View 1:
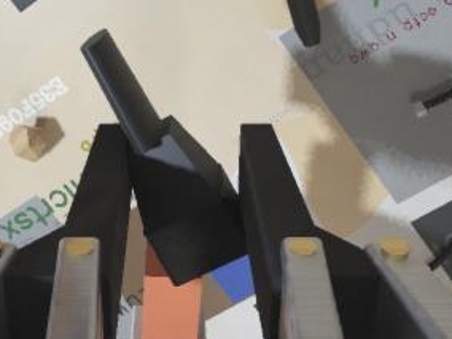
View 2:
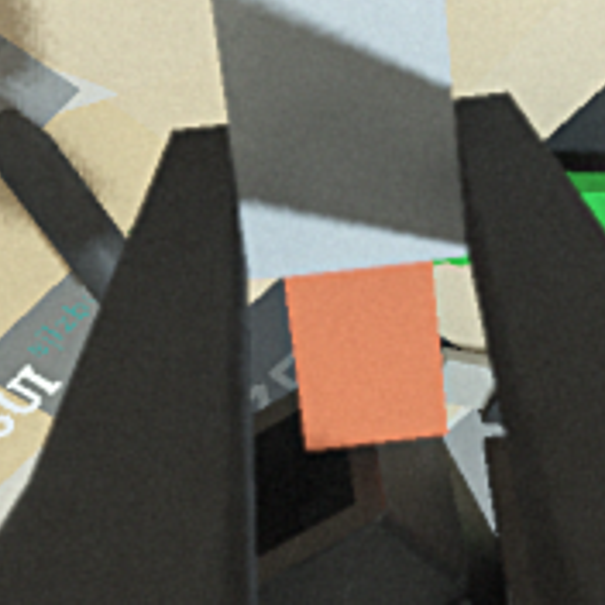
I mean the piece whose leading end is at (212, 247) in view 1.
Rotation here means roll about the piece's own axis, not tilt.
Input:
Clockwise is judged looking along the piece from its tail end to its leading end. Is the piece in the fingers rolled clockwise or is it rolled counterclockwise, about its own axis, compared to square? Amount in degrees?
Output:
Clockwise, 2°
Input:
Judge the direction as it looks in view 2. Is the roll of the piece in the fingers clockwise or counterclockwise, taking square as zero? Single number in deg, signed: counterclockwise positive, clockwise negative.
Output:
2
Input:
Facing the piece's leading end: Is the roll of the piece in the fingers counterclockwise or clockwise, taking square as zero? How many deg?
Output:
Counterclockwise, 2°
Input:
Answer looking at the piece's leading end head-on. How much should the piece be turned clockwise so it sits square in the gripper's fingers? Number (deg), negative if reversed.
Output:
2
